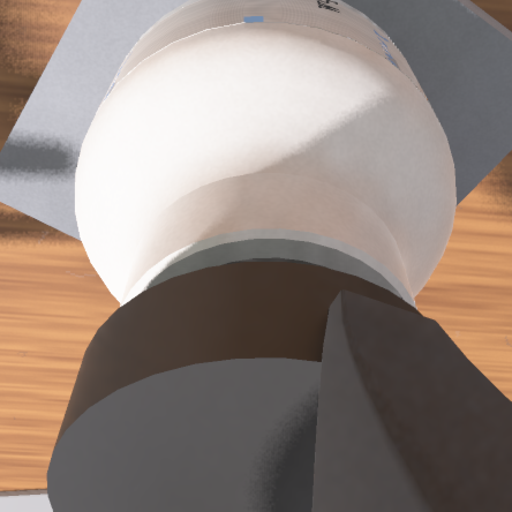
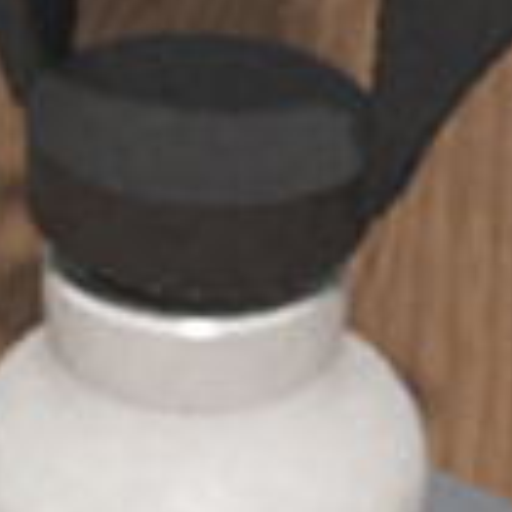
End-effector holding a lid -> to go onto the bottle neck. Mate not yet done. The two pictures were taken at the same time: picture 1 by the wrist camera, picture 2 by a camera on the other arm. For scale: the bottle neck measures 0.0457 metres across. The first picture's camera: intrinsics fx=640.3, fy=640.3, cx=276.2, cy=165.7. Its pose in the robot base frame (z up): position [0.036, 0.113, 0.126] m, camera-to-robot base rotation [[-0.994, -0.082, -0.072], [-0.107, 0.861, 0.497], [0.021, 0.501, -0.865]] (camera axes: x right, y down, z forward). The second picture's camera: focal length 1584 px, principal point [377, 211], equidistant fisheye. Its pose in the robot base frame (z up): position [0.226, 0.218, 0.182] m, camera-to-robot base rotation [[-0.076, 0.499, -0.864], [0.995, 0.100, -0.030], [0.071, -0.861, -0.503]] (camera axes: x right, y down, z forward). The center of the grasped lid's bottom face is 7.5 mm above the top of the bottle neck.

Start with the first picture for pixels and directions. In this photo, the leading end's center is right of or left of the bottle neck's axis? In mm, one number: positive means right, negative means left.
-0.2
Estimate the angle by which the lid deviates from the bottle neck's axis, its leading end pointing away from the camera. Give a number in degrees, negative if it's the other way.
-2
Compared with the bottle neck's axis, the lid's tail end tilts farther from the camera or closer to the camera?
farther
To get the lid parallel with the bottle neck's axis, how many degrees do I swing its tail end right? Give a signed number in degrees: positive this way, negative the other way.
1
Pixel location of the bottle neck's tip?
[268, 358]
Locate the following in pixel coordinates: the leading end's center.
[268, 402]
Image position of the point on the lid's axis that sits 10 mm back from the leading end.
[267, 470]
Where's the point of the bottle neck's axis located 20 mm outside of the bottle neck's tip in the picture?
[270, 485]
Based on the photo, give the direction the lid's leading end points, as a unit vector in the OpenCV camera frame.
[0.00, -0.54, 0.84]
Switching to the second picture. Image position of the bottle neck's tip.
[196, 240]
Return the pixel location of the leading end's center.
[199, 197]
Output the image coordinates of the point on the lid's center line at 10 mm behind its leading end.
[203, 137]
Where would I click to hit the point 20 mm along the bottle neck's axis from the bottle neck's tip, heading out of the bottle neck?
[198, 120]
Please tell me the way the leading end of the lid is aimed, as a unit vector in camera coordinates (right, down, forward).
[-0.11, 0.85, 0.52]
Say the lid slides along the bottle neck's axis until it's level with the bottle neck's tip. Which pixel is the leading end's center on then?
[198, 241]
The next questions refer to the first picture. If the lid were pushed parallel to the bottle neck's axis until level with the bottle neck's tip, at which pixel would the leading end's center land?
[267, 360]
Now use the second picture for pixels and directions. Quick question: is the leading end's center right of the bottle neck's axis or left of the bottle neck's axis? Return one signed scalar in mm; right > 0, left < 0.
0.4
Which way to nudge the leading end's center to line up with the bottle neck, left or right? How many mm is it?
left, 0.4 mm
